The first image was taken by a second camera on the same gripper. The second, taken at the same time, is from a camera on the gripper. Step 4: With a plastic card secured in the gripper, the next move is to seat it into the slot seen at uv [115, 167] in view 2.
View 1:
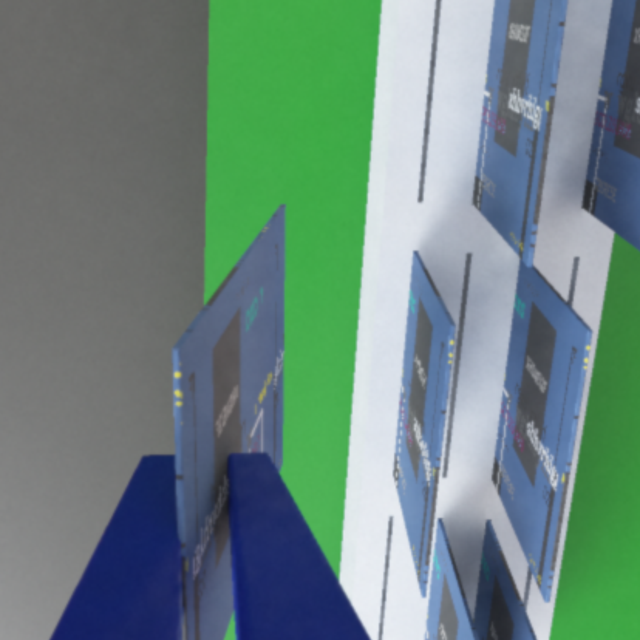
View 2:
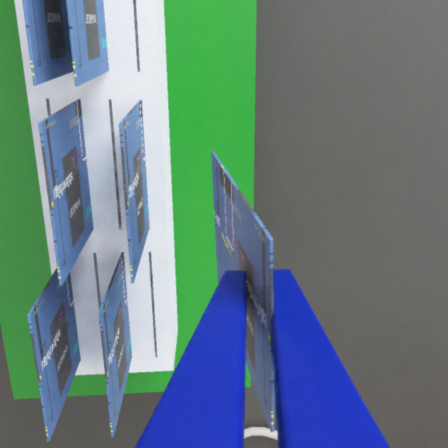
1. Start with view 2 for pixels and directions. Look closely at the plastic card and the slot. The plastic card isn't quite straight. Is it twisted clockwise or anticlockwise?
anticlockwise
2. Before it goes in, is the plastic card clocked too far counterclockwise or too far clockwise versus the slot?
counterclockwise
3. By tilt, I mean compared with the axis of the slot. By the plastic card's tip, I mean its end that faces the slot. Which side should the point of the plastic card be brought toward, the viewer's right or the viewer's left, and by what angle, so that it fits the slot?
The viewer's right, 8°
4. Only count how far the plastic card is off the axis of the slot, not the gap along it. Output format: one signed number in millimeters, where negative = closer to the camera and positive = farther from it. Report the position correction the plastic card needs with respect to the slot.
-2
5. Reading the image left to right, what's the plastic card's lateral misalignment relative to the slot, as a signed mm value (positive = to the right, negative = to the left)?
+42 mm
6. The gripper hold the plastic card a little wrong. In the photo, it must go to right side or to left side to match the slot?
Left side
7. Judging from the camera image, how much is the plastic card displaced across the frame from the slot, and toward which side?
42 mm toward the right
